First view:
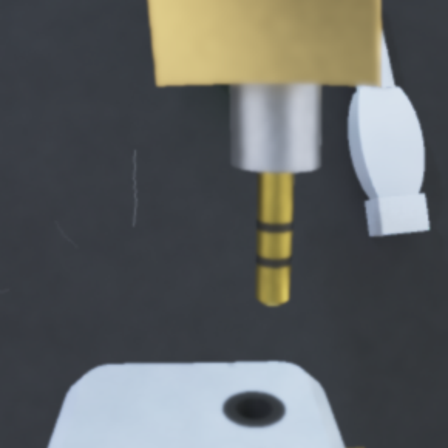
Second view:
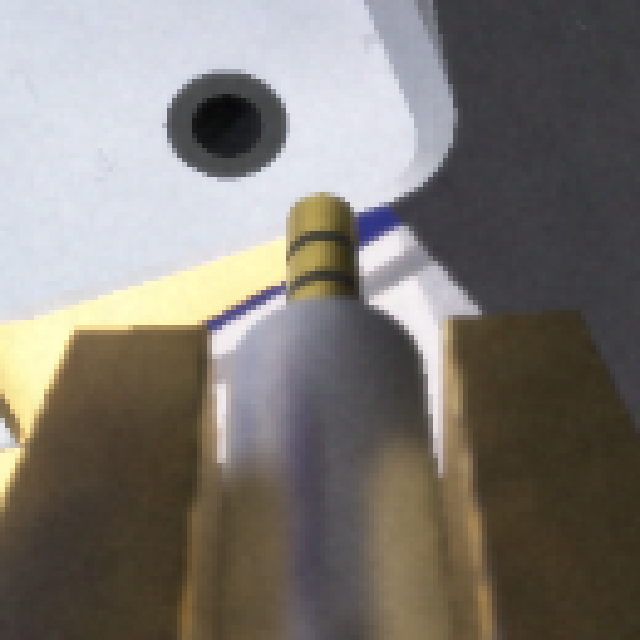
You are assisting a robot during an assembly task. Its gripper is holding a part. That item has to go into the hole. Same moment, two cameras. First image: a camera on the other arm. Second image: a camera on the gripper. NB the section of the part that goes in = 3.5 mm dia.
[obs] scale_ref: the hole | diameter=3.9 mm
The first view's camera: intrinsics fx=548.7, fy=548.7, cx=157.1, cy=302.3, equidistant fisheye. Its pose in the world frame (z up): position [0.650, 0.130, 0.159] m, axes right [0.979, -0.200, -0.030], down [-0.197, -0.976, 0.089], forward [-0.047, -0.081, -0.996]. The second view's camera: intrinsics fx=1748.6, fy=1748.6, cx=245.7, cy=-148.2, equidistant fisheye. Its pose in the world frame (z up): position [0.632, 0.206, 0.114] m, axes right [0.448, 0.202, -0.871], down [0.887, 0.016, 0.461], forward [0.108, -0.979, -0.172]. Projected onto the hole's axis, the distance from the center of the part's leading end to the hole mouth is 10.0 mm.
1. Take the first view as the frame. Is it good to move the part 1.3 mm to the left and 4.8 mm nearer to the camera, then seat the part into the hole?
Yes. It's already straight, so go ahead.
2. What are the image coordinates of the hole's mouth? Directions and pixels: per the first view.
(254, 408)
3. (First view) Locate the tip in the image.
(272, 301)
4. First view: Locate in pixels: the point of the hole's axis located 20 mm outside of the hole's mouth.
(261, 218)
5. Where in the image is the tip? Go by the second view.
(321, 218)
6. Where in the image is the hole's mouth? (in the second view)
(226, 125)
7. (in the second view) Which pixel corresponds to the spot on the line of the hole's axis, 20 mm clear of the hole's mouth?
(211, 326)
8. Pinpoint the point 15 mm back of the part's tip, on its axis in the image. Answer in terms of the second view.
(327, 393)
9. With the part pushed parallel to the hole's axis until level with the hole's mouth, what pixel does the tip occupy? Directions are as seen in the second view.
(318, 127)
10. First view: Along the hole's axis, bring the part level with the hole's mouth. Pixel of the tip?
(267, 384)
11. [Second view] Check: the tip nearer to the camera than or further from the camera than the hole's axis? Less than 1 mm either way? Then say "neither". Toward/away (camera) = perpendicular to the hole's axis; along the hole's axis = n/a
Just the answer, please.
neither
